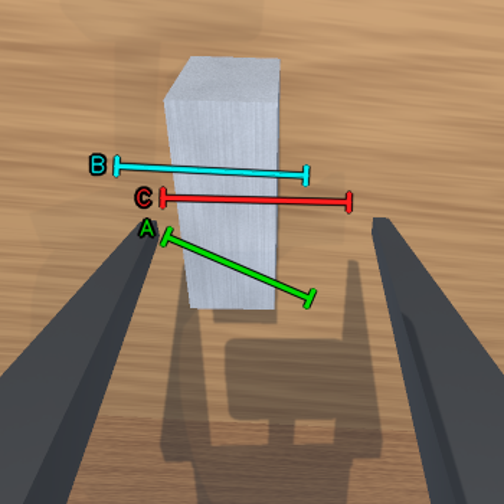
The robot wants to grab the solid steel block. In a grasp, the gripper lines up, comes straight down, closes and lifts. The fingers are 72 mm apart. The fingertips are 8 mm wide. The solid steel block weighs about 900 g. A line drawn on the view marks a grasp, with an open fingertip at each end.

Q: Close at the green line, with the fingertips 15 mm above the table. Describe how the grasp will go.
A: It slips out as the fingers close.
